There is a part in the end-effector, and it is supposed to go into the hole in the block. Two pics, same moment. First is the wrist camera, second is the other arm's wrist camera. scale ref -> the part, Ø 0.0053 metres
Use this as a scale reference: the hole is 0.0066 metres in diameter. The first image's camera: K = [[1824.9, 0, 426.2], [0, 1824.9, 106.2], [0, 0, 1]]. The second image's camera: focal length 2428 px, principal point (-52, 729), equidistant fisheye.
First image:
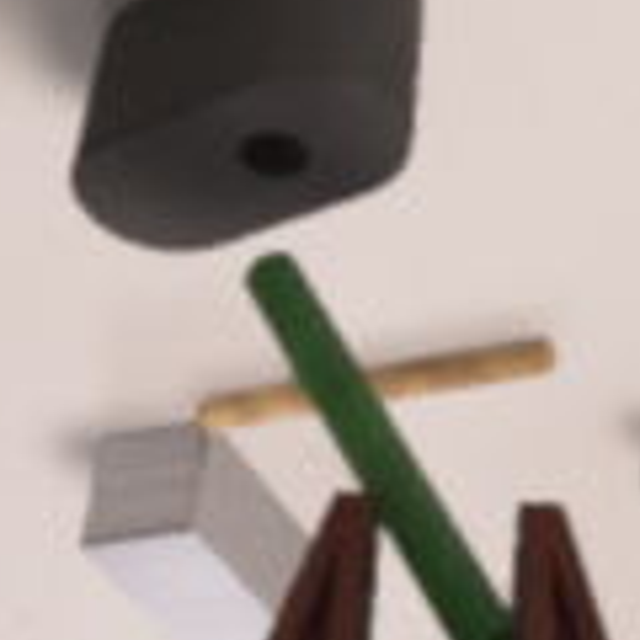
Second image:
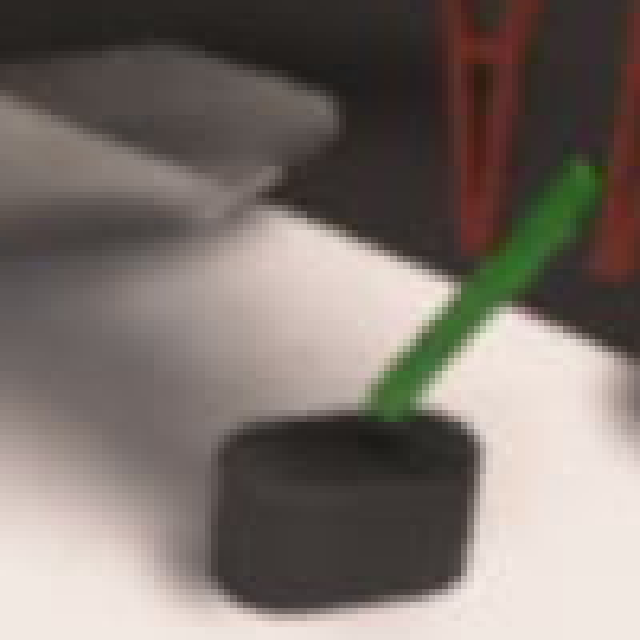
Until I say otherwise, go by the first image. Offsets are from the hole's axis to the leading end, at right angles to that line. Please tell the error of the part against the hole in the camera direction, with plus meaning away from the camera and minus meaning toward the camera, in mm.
+5.6 mm

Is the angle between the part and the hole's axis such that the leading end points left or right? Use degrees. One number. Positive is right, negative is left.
-30.8

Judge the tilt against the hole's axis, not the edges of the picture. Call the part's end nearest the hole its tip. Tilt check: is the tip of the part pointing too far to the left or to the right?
left

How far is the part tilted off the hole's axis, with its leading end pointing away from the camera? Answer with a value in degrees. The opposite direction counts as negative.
+5.9

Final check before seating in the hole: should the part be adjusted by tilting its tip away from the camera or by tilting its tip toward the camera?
It should be adjusted by tilting its tip 5.9° toward the camera.

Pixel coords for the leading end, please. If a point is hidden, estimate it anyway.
(265, 265)

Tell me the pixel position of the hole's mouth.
(274, 155)

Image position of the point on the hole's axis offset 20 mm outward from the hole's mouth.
(247, 338)

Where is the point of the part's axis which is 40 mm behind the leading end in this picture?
(483, 634)

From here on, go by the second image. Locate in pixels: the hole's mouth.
(384, 442)

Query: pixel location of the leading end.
(379, 408)

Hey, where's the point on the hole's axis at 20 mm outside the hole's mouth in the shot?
(398, 302)

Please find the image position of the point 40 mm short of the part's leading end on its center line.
(583, 183)

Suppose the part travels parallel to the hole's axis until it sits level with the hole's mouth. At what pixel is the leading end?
(374, 465)

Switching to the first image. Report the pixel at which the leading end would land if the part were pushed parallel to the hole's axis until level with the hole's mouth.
(276, 194)

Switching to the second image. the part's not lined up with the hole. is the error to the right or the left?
to the left

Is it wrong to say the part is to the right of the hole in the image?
Yes

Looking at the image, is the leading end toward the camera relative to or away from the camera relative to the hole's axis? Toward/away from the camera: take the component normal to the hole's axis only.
toward

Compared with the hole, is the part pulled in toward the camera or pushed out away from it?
Pulled in
